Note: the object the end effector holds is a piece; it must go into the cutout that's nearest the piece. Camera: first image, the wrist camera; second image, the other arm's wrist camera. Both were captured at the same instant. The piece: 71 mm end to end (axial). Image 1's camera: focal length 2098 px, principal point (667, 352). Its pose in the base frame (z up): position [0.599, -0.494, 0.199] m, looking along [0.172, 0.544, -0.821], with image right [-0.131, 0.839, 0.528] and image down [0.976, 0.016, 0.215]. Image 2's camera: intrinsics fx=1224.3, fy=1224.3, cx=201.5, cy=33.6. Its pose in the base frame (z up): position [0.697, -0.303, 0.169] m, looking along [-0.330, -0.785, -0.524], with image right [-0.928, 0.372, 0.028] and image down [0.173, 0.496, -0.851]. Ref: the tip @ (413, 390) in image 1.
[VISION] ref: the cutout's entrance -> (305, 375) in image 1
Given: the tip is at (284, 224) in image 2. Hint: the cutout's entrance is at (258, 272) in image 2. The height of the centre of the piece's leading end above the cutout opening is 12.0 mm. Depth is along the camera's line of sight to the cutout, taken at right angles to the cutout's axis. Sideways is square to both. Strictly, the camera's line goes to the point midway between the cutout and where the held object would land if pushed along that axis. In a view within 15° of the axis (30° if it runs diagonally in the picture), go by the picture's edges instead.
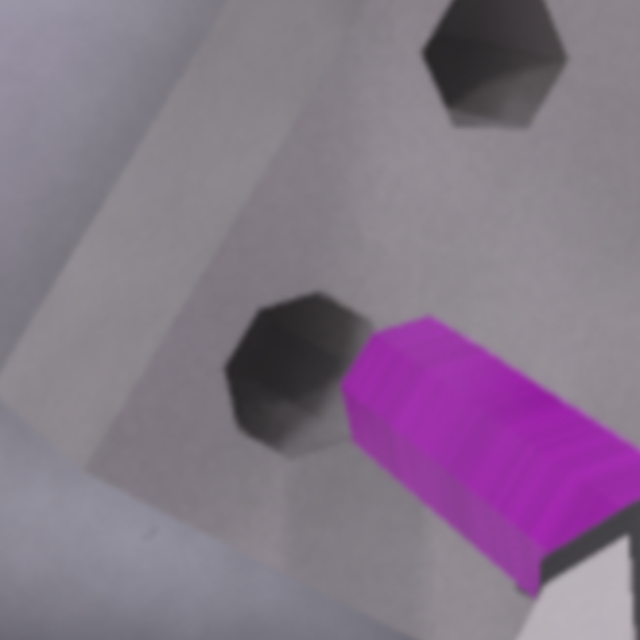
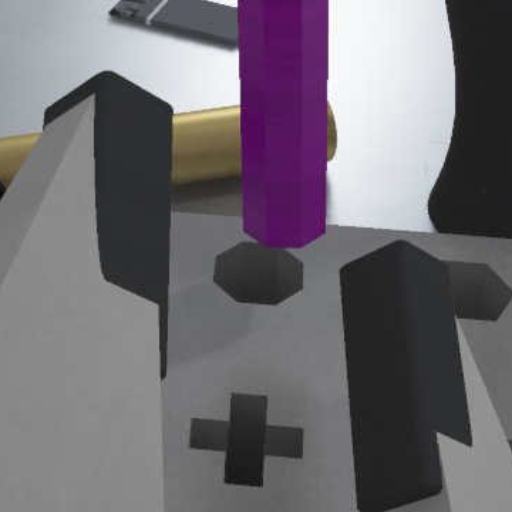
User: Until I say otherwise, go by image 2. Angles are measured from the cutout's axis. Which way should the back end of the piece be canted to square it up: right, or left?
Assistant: It should be canted right.
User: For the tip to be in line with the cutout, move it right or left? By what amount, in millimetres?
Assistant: Left, 3.2 mm
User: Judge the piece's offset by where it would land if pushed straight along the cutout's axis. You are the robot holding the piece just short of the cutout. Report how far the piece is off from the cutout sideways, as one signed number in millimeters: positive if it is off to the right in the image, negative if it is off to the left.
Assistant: +3.2 mm
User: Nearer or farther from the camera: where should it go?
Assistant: farther
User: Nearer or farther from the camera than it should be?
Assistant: nearer
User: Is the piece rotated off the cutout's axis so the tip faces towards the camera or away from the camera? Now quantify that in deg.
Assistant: Towards, 2°
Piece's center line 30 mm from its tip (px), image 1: (577, 512)
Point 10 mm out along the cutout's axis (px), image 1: (355, 404)
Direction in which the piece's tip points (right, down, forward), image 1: [-0.46, -0.25, 0.85]
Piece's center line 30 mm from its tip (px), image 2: (283, 40)
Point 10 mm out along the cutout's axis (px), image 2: (262, 220)
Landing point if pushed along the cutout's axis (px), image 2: (279, 287)
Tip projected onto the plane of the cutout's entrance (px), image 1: (351, 357)
